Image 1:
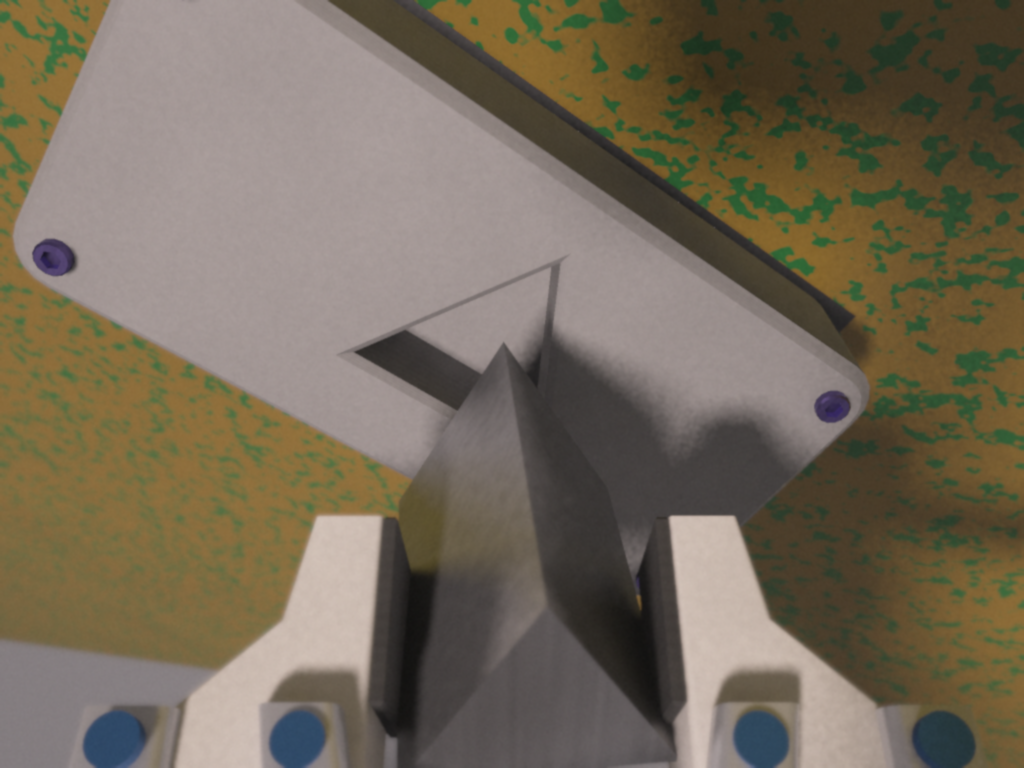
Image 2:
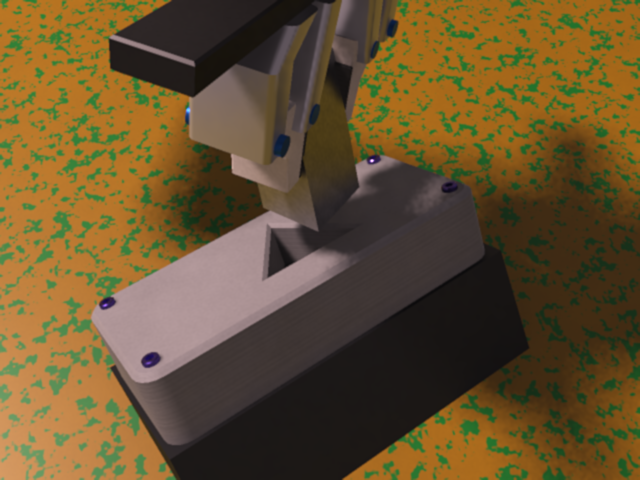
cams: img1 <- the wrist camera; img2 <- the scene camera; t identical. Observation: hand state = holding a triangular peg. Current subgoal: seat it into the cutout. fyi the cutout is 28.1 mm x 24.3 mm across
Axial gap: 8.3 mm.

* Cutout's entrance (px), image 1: [483, 365]
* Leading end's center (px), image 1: [503, 447]
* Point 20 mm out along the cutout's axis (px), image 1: [478, 462]
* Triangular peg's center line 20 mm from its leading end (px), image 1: [521, 571]
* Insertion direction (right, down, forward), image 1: [0.00, -0.53, 0.85]
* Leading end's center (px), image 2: [313, 208]
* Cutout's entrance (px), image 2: [297, 241]
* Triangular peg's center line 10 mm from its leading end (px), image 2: [306, 172]
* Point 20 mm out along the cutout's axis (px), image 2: [273, 174]
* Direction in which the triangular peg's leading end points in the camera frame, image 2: [0.19, 0.89, 0.42]
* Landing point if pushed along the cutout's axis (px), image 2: [322, 235]
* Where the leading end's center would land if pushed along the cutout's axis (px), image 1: [504, 409]
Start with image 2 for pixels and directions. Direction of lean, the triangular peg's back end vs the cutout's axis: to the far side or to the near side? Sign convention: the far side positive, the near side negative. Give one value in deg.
3
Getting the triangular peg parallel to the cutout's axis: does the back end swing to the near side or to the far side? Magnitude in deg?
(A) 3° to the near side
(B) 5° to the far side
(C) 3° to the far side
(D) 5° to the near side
A
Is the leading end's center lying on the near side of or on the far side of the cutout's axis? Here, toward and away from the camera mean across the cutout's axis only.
Near side
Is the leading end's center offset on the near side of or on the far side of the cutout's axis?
Near side
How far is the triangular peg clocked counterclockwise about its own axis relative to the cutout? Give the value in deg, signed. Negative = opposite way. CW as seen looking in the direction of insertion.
35
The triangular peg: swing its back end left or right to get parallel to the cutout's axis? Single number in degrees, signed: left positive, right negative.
6
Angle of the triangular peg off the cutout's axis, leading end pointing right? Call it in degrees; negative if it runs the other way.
-6
